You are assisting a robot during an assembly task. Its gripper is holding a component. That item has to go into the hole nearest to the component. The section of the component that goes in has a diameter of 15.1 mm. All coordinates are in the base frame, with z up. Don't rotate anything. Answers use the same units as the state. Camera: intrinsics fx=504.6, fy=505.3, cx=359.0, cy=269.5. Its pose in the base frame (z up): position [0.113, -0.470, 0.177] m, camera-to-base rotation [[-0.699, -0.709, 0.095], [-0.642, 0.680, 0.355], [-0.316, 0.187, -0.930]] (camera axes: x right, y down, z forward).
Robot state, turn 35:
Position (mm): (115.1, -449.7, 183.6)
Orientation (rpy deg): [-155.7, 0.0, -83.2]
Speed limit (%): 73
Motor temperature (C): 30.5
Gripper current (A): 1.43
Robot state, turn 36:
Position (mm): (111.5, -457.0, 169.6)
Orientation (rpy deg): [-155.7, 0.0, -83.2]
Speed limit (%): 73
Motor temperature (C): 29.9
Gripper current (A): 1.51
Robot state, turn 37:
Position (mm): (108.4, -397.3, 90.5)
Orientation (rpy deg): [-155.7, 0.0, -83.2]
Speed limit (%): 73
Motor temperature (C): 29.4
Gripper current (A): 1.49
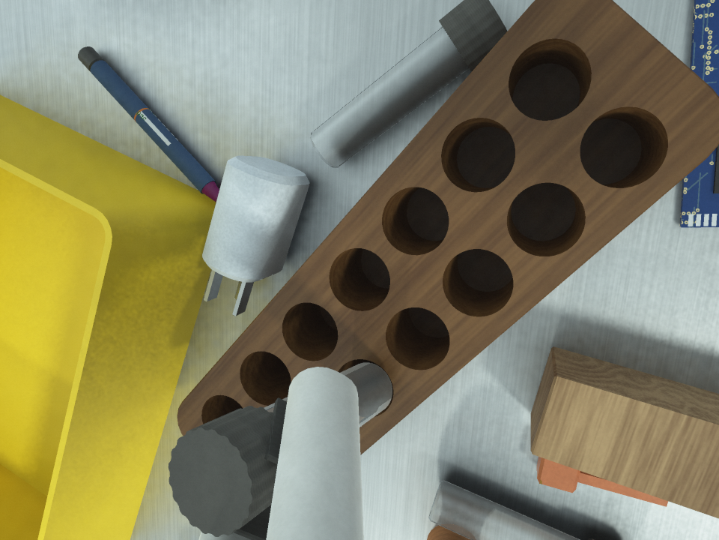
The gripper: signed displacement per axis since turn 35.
(-6.7, 52.4, -93.1)
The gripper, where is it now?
(108.4, -397.3, 90.5)
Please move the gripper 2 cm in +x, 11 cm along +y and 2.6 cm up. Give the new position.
(128.4, -287.3, 116.5)
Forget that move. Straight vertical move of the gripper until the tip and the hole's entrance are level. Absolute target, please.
(108.4, -397.3, 87.4)
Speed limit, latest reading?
73%
